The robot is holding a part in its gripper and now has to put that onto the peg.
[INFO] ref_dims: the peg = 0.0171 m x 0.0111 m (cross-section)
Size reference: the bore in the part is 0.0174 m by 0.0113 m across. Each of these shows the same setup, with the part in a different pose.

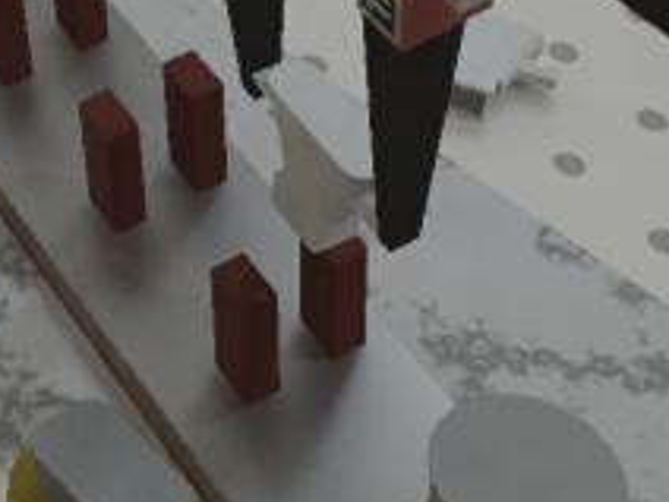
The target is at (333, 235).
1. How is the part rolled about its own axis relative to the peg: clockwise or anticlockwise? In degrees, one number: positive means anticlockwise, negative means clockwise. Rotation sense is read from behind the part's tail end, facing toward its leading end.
0
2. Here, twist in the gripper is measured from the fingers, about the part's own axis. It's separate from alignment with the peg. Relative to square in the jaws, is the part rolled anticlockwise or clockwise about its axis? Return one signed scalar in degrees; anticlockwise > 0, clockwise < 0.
0
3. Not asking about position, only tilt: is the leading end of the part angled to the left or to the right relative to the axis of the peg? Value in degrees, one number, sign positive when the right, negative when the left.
-6
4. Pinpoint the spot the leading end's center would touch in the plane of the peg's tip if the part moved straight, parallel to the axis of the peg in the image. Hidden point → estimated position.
(314, 245)

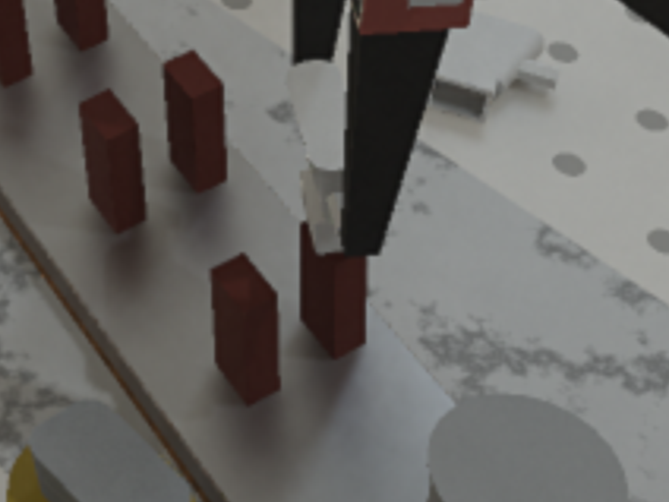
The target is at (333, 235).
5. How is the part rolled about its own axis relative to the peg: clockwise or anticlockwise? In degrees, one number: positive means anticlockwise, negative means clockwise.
-23
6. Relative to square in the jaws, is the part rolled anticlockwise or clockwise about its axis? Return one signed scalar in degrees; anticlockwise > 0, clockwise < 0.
0
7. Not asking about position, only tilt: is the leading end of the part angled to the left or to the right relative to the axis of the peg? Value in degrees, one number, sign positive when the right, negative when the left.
5
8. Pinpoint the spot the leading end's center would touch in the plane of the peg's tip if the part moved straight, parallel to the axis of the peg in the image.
(336, 239)

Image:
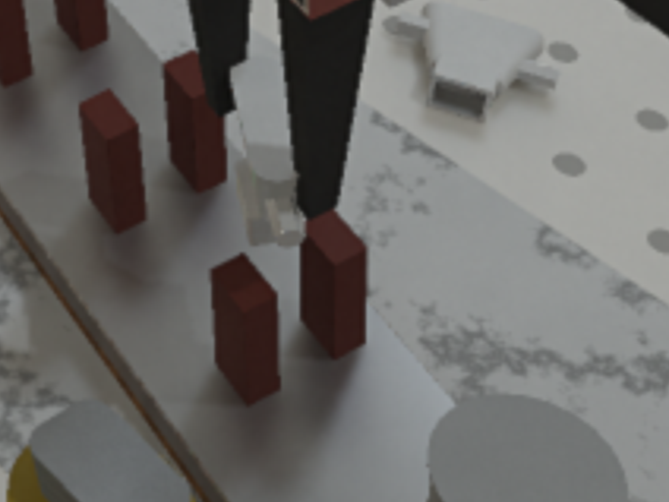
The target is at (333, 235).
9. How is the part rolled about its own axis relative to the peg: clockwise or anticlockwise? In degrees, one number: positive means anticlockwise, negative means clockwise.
-23
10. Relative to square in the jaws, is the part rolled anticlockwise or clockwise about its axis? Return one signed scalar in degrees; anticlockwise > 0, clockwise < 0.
-23
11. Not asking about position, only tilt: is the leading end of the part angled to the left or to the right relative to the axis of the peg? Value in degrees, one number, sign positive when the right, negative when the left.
0
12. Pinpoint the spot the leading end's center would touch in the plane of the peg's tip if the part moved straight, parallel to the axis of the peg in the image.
(270, 231)

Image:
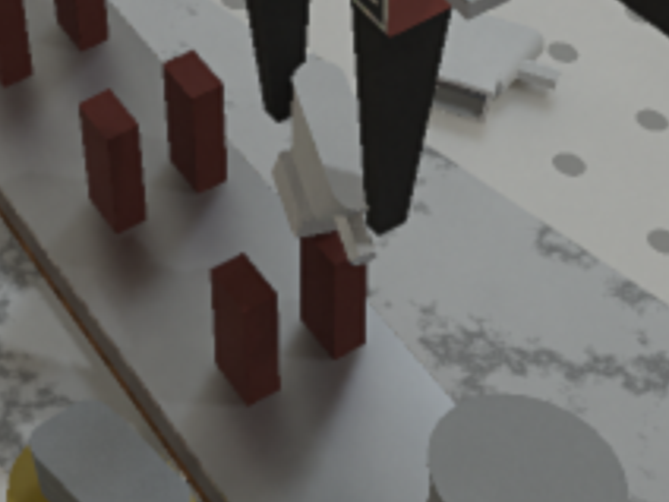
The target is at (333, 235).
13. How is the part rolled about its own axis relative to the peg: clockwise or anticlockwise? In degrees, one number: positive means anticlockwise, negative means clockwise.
-14
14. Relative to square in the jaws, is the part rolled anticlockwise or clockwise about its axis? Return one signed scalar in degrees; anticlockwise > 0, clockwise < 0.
-14
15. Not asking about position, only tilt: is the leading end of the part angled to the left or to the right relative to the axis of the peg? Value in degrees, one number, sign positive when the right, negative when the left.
-12
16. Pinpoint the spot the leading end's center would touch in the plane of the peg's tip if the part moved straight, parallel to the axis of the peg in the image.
(307, 214)

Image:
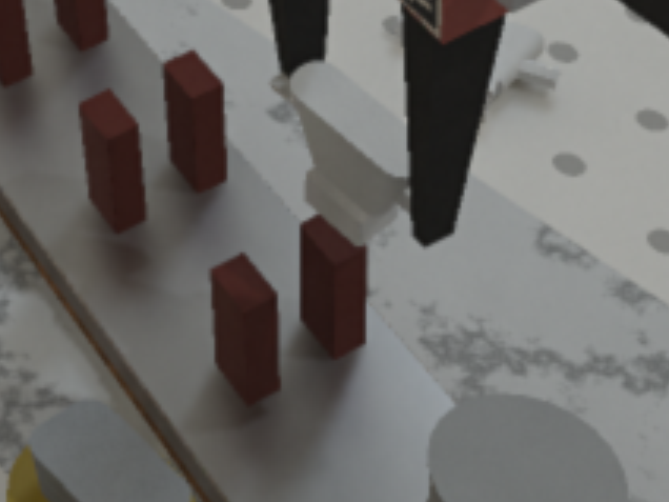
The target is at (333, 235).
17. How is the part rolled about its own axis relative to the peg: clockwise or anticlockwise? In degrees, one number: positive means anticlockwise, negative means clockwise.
10
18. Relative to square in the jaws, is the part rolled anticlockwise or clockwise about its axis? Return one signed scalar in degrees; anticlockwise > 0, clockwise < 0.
10
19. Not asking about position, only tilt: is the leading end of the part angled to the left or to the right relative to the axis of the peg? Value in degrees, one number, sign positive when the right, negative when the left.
-3
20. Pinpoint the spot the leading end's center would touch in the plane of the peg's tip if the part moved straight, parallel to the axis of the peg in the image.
(349, 243)

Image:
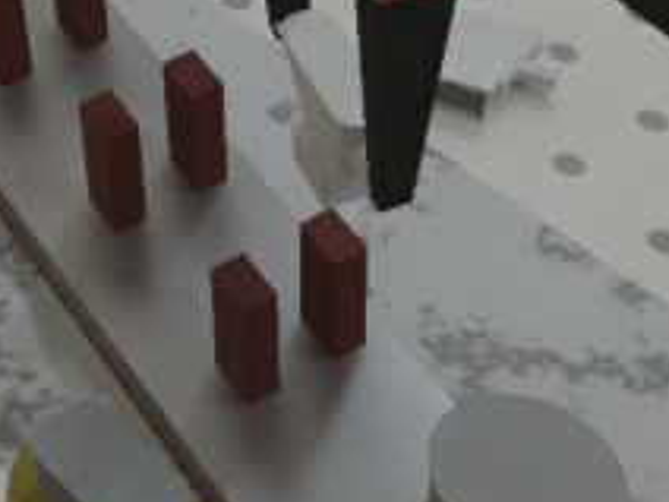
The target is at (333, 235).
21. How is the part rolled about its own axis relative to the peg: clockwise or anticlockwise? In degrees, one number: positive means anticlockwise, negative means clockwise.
-11
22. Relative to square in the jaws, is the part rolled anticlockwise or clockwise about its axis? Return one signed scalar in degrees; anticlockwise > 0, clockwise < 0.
0
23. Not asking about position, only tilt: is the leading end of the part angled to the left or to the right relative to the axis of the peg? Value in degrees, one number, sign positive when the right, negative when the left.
0
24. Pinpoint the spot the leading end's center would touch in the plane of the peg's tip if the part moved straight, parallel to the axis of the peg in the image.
(334, 243)

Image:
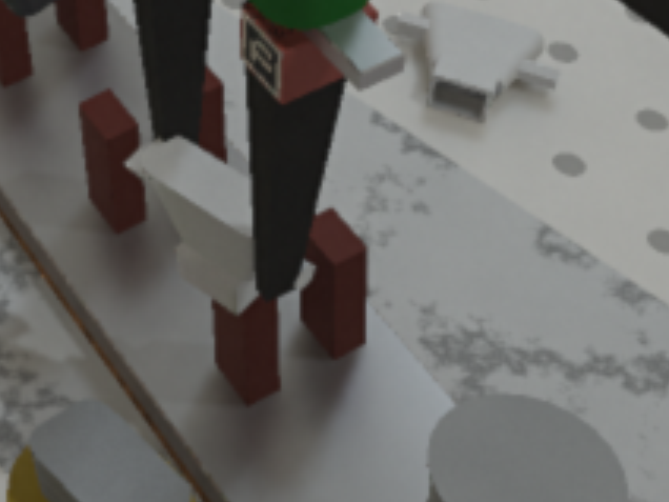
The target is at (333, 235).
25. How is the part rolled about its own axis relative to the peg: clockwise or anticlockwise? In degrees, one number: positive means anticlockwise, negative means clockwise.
17
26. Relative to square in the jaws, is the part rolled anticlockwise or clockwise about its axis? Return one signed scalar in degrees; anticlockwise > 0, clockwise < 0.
17
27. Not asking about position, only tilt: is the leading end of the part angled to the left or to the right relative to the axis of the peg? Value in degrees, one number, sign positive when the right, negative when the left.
3
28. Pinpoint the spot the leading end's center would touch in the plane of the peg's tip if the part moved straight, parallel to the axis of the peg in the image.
(226, 286)

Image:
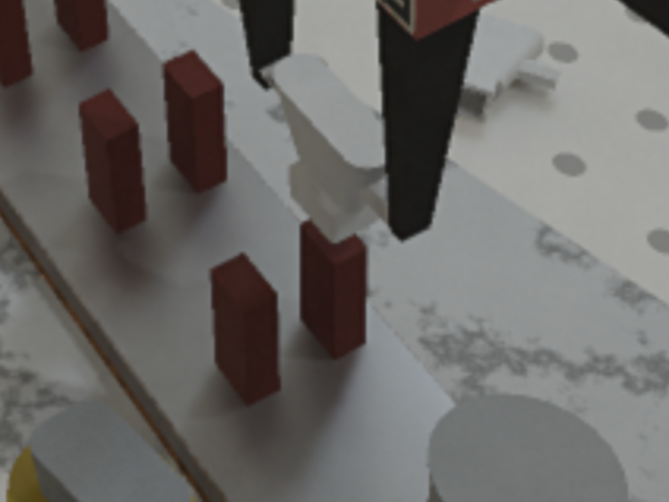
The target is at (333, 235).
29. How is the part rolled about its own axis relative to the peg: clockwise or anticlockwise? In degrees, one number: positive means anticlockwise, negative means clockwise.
0
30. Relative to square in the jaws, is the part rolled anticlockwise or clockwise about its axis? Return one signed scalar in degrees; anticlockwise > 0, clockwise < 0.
0
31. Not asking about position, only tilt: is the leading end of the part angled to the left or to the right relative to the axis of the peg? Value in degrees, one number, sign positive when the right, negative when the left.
0
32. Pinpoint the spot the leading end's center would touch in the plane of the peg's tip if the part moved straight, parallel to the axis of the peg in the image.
(333, 235)
